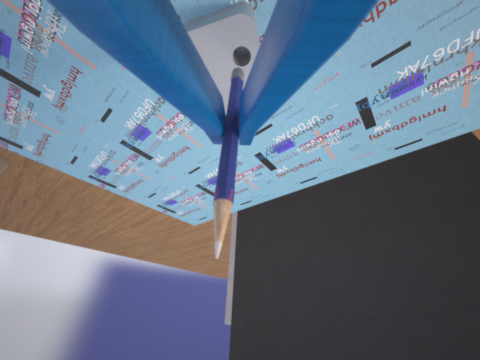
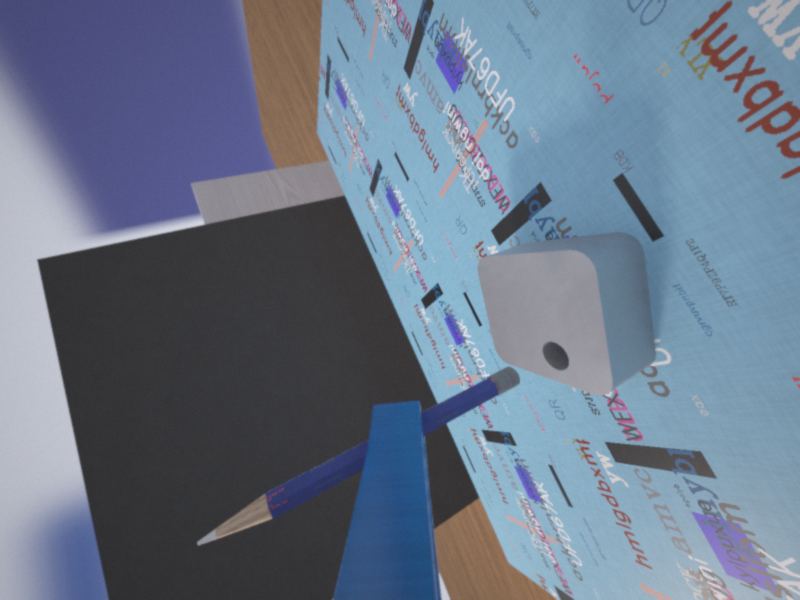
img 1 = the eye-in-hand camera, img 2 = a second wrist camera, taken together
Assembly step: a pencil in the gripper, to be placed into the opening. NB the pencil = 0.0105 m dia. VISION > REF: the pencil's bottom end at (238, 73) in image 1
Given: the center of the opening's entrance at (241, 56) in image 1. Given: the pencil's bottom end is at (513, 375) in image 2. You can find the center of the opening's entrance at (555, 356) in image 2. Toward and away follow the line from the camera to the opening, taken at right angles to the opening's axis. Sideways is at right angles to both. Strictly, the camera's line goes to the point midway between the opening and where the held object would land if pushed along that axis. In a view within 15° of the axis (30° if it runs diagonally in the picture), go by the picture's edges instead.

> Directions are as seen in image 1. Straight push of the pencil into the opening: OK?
Yes. It's lined up and straight, so push it straight in.
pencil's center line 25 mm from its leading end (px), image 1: (236, 89)
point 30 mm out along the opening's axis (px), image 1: (240, 72)
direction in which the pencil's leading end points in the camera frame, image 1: [0.05, -0.81, 0.58]
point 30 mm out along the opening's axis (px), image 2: (515, 377)
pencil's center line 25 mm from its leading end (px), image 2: (475, 395)
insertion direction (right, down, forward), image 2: [0.88, -0.32, 0.37]
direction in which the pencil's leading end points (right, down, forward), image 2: [0.88, -0.31, 0.37]
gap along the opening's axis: 31 mm
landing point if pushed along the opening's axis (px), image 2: (555, 352)
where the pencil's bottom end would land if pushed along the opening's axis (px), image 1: (239, 57)
